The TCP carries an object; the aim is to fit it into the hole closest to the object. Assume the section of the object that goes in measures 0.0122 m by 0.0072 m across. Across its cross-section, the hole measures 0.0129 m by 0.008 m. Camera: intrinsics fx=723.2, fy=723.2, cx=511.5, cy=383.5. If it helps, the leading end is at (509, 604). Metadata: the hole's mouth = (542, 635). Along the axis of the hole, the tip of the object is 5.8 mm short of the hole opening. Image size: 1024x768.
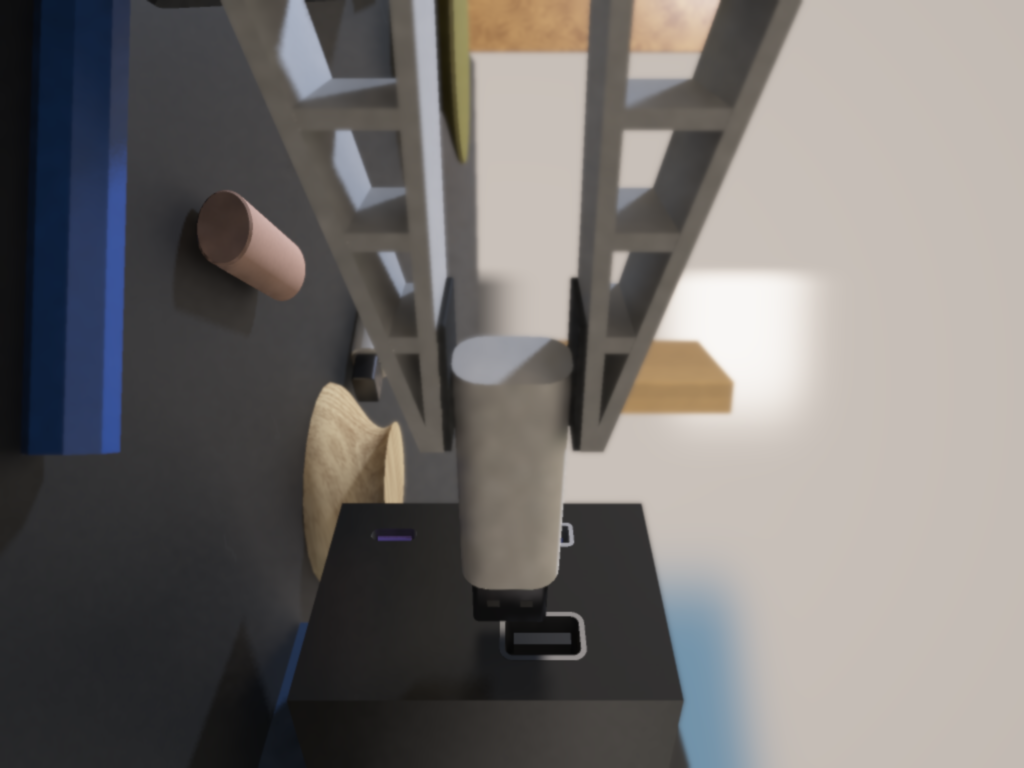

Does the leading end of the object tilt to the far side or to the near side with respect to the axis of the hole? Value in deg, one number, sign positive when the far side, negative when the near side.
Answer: 2

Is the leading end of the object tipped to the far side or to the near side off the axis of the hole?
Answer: Far side

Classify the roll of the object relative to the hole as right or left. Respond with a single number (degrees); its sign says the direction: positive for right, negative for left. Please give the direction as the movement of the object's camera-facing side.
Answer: 0

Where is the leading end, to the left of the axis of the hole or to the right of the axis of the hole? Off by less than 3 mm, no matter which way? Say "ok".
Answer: Left

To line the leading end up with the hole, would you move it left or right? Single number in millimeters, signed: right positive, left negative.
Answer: 5.7

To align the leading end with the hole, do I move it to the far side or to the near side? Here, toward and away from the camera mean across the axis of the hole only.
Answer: Near side

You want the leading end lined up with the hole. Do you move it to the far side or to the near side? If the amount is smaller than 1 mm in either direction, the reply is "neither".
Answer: Near side
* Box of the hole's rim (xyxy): [504, 616, 581, 655]
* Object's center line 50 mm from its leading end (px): (512, 361)
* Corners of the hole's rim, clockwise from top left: (505, 616), (578, 616), (581, 655), (504, 655)
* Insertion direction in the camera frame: [0.00, 0.83, 0.56]
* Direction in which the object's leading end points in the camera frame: [-0.01, 0.81, 0.59]
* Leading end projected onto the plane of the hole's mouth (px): (509, 625)
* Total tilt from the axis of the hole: 2°
